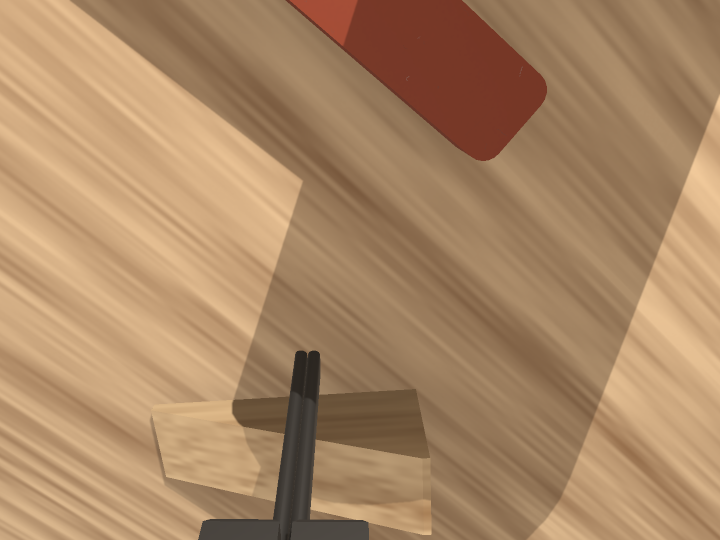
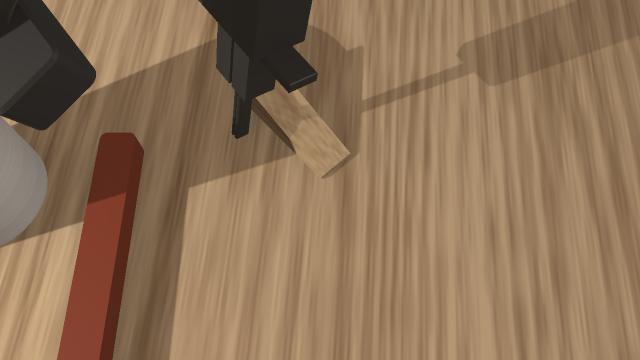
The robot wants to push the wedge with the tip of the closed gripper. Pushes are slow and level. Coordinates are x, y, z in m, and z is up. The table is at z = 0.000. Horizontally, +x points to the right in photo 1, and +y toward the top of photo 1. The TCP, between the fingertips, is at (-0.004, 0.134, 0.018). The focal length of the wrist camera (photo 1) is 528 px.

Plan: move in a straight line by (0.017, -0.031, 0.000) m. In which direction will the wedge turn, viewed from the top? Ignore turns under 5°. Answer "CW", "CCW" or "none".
CW
